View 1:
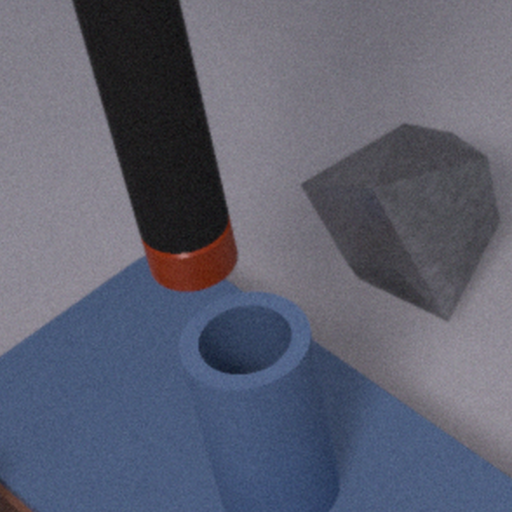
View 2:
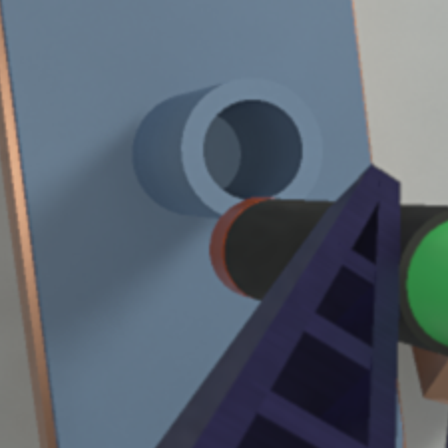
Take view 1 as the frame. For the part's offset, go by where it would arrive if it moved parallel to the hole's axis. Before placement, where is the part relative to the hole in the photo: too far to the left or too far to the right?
It's too far to the left.
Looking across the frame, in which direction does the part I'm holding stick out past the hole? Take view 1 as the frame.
To the left.
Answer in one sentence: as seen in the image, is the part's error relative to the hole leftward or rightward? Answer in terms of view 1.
Its error is leftward.
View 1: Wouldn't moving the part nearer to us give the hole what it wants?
Yes
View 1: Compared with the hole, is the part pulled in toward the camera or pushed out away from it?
Pushed out
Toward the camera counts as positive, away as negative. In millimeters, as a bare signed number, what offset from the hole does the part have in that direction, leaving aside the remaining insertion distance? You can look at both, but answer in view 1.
-14
